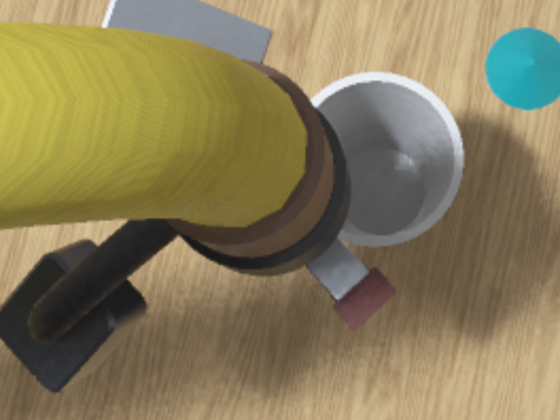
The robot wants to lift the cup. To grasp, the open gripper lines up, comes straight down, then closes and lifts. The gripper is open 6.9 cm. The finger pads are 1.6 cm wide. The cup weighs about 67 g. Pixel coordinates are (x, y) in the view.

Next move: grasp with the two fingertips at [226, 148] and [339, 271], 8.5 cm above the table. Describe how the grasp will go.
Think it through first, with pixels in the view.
Way in: clear.
The fingers overlap it by 2.4 cm from their tips.
They only catch its edge, so the first finger pushes it aside.
Answer: A finger catches its edge, and pushes it aside.
